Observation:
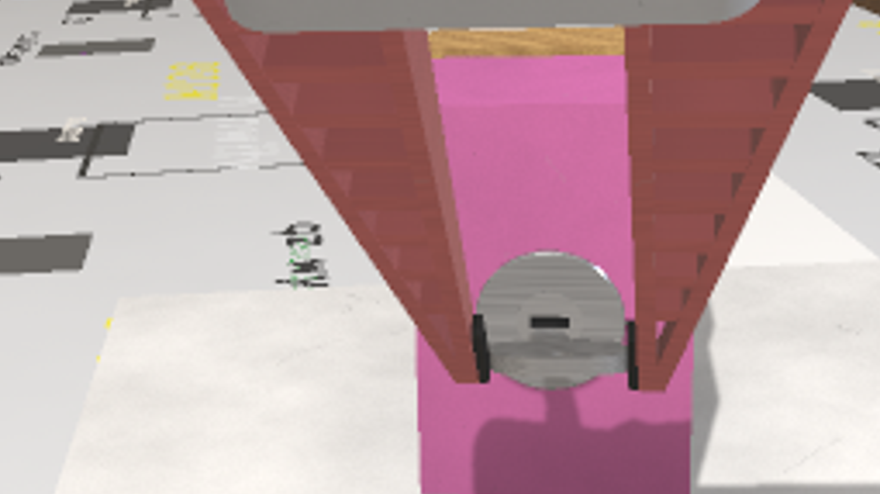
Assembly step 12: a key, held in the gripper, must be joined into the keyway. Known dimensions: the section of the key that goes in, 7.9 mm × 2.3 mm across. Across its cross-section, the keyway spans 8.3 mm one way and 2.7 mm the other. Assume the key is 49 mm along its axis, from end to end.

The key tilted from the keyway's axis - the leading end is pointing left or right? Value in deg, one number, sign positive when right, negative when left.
-5
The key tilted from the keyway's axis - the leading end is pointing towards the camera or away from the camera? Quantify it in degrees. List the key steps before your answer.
Leading end at [542, 333]
30 mm back along its center line: [555, 352]
If it were straight, that would be at [537, 393]
The difference has a component of 39.7 px towards the camera
At about 4.82 px/mm, that's 39.7 / 4.82 = 8.2 mm
Its back end leans asin(8.2 / 30) = 16° that way, so its leading end points away from the camera
Answer: Away, 16°
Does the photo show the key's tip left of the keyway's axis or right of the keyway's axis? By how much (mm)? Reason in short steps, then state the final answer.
Leading end at [542, 333], keyway at [549, 322]
Gap along the axis ≈ 8.0 mm
Pushed straight in, it lands at [543, 319]
Its miss has a component of 6.2 px left
Scale that way ≈ 4.72 px/mm
Offset = 6.2 / 4.72 = 1.3 mm
Answer: Left, 1.3 mm
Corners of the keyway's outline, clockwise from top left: [529, 316], [569, 317], [569, 328], [530, 327]
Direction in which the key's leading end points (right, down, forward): [0.10, -0.03, 0.99]
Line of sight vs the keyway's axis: 22°
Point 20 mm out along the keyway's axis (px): [546, 359]
